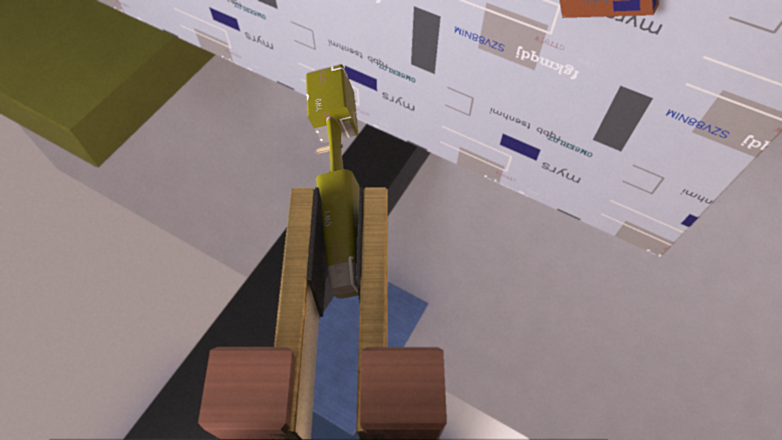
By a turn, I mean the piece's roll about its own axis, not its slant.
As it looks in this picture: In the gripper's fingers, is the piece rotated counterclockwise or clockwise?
Counterclockwise
